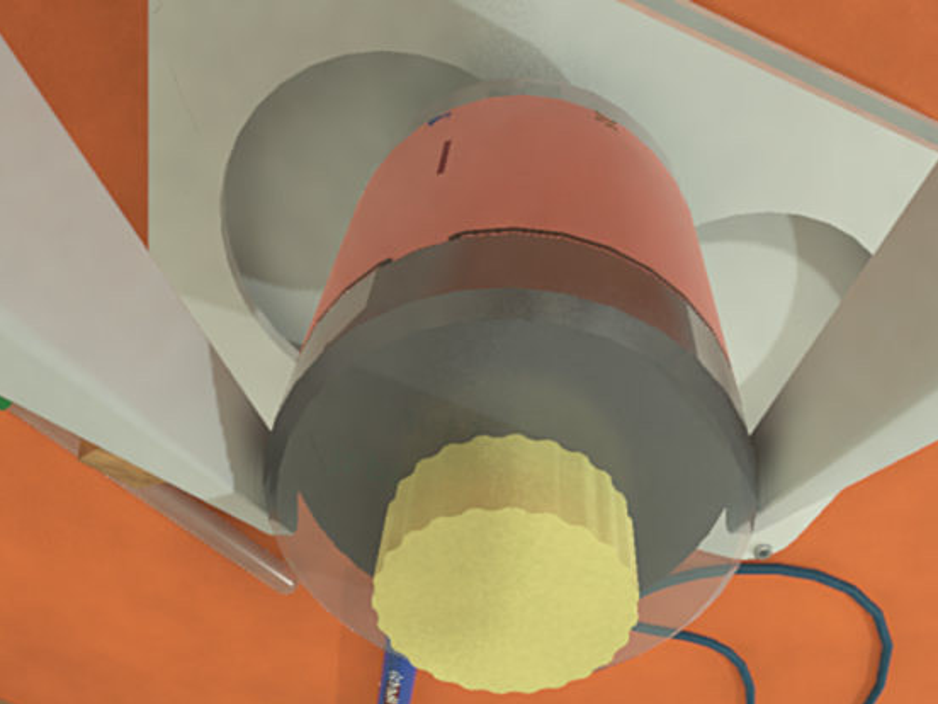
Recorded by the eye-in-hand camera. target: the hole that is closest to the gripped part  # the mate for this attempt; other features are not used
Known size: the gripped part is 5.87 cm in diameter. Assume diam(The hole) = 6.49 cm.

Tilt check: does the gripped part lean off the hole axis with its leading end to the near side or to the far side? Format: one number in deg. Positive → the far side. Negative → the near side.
5

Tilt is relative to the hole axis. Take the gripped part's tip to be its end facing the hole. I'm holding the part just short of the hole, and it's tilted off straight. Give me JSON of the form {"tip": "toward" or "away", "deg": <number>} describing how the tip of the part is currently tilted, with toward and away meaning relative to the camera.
{"tip": "away", "deg": 5}

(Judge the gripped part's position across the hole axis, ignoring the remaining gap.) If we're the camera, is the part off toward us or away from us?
toward us

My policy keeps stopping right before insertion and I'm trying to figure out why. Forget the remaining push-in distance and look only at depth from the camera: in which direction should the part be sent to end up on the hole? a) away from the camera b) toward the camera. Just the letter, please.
a

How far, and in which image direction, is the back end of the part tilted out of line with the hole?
2° to the left

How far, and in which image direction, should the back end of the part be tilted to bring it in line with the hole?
2° to the right
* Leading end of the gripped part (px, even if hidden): (523, 274)
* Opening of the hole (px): (404, 261)
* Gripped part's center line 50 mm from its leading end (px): (514, 443)
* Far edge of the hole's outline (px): (404, 407)
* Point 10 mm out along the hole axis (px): (400, 292)
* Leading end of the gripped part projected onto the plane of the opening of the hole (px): (522, 249)
